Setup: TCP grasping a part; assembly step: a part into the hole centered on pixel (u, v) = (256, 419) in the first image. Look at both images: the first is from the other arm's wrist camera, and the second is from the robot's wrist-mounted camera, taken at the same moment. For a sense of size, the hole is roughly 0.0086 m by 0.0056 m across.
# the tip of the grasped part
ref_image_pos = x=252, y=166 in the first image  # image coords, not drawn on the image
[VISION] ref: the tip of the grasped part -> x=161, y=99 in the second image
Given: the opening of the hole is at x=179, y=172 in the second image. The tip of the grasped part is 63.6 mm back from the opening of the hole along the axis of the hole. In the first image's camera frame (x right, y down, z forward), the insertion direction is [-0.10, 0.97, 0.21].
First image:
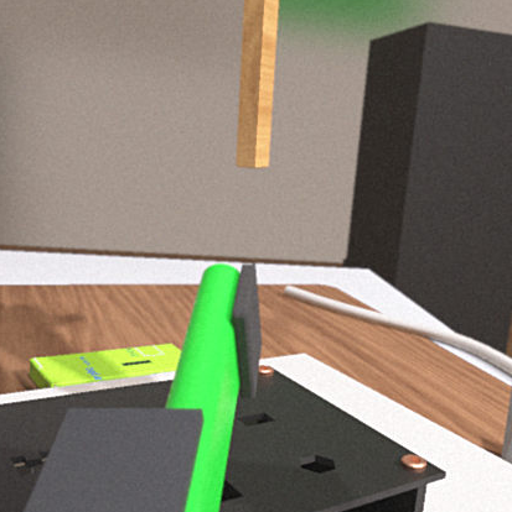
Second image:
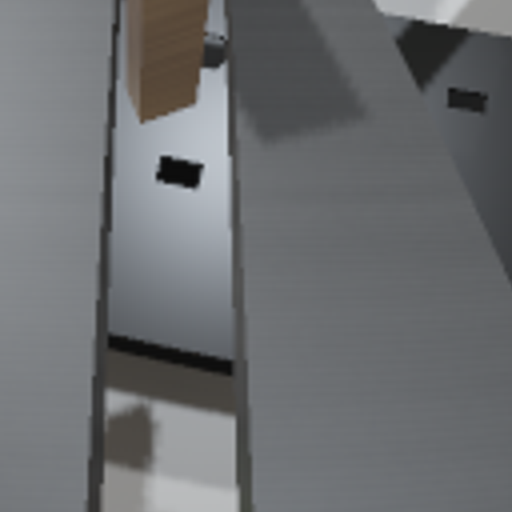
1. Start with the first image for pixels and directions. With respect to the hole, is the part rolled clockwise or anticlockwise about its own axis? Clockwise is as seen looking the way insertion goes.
anticlockwise
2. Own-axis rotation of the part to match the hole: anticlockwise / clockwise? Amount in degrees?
clockwise, 34 degrees
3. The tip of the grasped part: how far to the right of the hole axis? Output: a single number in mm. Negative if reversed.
-6.2
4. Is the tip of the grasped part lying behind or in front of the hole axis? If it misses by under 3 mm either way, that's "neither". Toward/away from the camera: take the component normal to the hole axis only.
behind
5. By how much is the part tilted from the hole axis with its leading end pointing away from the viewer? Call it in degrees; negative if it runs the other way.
1
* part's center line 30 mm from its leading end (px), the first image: x=259, y=42
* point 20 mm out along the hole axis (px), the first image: x=262, y=345
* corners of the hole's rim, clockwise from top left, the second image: x=161, y=154, x=204, y=163, x=198, y=190, x=154, y=180
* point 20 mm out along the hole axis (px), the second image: x=180, y=135
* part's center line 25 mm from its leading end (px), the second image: x=166, y=16
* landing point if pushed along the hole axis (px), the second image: x=163, y=230
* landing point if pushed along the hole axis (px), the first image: x=234, y=402
